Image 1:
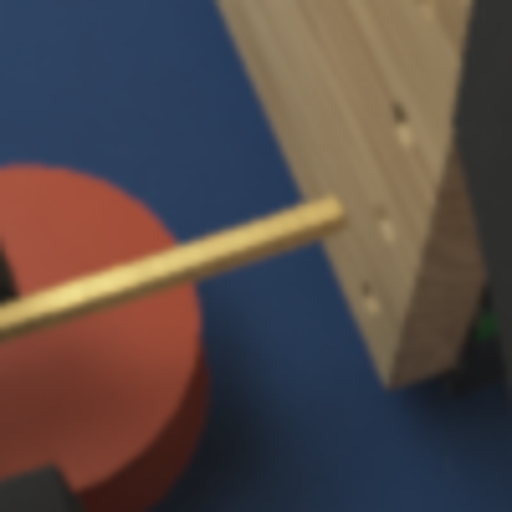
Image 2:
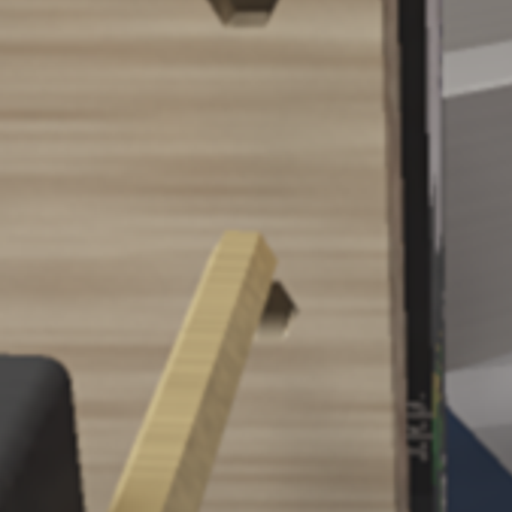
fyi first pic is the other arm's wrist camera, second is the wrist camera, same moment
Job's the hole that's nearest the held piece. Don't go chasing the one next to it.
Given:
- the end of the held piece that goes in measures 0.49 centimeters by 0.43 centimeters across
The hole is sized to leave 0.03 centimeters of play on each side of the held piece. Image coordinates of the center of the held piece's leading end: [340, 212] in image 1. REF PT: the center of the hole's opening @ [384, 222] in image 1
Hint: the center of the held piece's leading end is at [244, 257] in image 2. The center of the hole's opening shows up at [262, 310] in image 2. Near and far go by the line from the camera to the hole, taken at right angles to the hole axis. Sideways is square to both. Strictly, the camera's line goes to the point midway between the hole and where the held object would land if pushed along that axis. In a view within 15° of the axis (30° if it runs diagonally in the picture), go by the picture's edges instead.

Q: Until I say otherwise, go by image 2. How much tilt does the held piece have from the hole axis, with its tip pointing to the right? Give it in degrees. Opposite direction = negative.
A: -1
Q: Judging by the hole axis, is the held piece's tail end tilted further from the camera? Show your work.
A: Tip at [244, 257]
30 mm back along its center line: [176, 447]
If it were straight, that would be at [175, 429]
The difference has a component of 17.0 px further from the camera
At about 15.31 px/mm, that's 17.0 / 15.31 = 1.1 mm
Its tail end leans asin(1.1 / 30) = 2° that way, so its tip points nearer to the camera
=> yes
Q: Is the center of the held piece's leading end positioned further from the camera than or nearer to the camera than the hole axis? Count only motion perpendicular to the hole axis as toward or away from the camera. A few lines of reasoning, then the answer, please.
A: Image 2: tip at [244, 257], hole at [262, 310]
Image 1: tip at [340, 212], hole at [384, 222]
Let g be the gap along the axis, d the offset away from image 2's camera, and s the offset to the right in image 2
s ≈ -2.6 mm
In image 2 it looks -3.1 mm out along the axis: 0.38 g + 0.93 d + 0.02 s = -3.1
In image 1 it looks 4.8 mm out along the axis: 0.97 g + 0.26 d - 0.01 s = 4.8
Solving: g = 6.5 mm, d = -5.9 mm
=> nearer
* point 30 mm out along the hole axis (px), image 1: [165, 292]
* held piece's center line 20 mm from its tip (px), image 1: [189, 263]
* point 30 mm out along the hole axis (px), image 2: [203, 479]
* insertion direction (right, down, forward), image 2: [0.02, -0.50, 0.86]
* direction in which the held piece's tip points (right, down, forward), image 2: [0.02, -0.54, 0.84]
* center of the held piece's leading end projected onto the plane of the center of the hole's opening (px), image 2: [256, 229]
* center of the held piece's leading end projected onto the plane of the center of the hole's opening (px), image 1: [388, 197]
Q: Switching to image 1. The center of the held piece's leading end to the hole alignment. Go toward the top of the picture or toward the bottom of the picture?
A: down
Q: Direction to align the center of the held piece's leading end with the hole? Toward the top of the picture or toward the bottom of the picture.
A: down
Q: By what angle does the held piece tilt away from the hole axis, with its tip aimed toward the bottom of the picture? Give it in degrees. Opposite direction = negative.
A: -1
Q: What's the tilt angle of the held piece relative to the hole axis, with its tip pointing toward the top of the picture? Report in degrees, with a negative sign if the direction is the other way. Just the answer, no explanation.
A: 1
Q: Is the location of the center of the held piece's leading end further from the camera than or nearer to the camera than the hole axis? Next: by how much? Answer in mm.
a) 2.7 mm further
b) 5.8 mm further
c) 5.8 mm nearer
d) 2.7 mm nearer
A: c
